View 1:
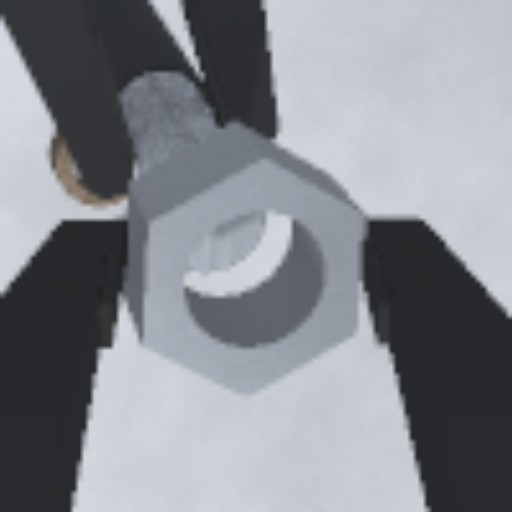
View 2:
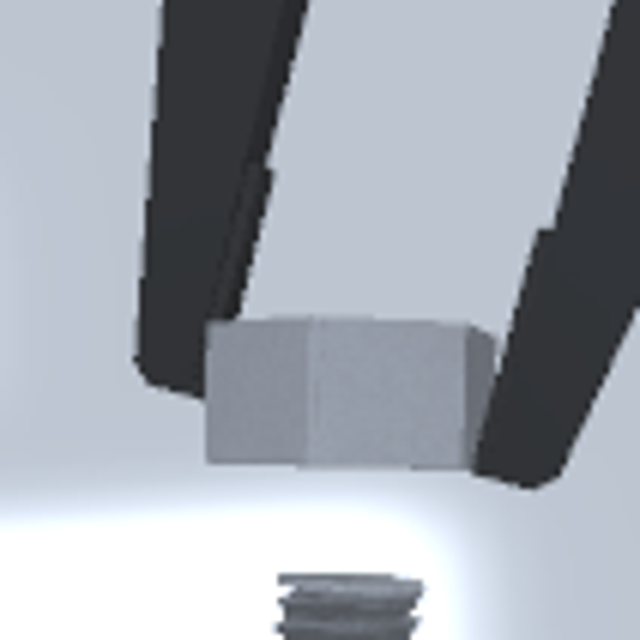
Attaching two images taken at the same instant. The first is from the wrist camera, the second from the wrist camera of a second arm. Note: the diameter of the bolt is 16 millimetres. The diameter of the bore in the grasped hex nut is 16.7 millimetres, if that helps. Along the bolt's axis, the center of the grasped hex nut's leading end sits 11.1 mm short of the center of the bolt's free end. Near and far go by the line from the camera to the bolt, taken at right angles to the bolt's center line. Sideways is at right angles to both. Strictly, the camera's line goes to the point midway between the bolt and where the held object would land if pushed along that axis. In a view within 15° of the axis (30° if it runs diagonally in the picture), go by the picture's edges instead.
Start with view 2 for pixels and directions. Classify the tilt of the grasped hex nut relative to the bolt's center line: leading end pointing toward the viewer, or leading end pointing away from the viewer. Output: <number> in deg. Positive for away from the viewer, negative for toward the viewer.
0

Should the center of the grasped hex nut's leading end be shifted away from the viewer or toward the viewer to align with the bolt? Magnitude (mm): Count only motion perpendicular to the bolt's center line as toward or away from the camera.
Away, 2.8 mm
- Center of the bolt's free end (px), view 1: (210, 220)
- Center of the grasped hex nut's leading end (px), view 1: (227, 233)
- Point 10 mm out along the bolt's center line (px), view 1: (225, 251)
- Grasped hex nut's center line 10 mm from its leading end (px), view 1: (247, 267)
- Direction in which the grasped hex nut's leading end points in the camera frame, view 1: [-0.24, -0.24, 0.94]
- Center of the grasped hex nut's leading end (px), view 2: (351, 467)
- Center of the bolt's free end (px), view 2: (350, 576)
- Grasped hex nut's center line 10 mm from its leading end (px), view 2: (354, 366)
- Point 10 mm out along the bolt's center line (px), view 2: (356, 478)
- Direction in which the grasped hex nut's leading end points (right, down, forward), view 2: [-0.03, 1.00, 0.06]
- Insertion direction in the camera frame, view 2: [-0.06, 1.00, 0.07]
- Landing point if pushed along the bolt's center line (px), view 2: (344, 578)
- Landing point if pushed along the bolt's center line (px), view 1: (210, 200)

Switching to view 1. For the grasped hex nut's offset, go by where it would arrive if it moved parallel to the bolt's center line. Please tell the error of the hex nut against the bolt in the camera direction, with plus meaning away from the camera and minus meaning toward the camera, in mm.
-2.6 mm
